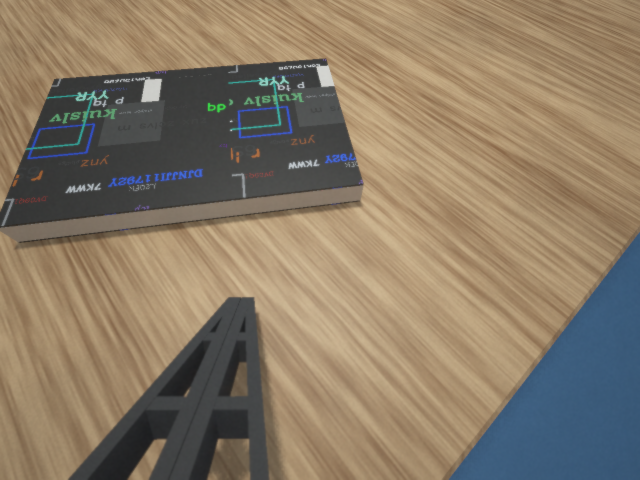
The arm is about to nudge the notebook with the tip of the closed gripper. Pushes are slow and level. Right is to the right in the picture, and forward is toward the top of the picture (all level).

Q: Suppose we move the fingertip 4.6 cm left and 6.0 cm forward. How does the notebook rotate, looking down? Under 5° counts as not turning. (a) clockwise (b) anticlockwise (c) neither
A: a

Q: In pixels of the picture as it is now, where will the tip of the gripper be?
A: (153, 173)

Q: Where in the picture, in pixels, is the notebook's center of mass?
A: (197, 136)

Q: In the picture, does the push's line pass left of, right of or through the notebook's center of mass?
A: Left of it

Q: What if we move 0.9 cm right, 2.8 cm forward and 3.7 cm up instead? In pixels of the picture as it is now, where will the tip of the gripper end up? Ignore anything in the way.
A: (261, 172)

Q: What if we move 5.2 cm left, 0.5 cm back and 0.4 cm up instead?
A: (78, 314)
